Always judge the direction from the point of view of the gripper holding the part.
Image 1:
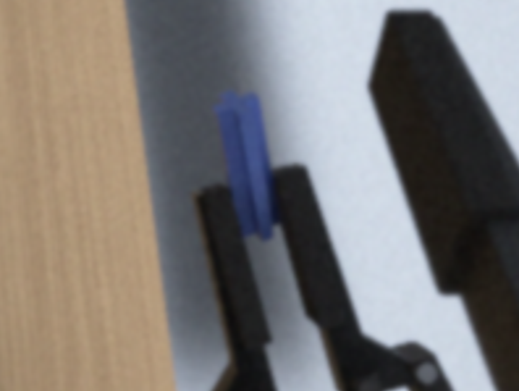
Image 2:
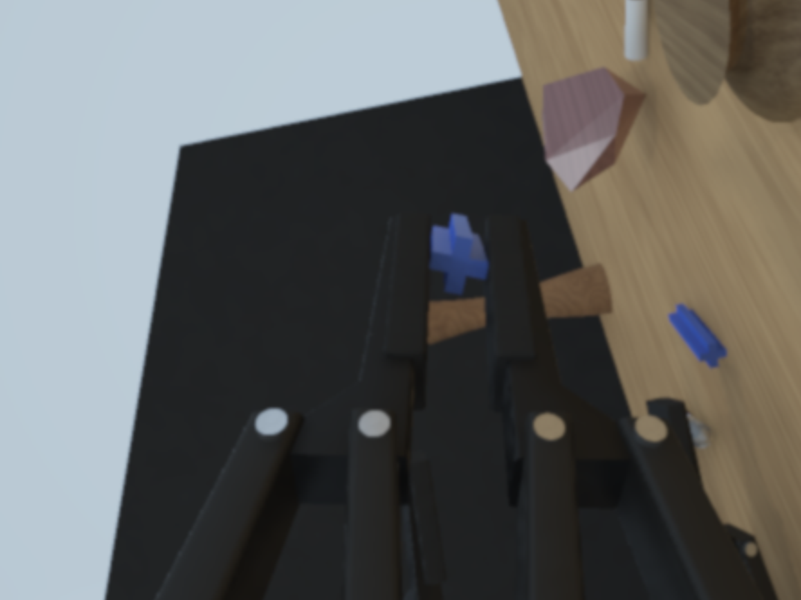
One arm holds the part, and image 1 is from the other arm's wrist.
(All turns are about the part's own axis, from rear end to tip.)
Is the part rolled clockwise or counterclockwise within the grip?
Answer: clockwise
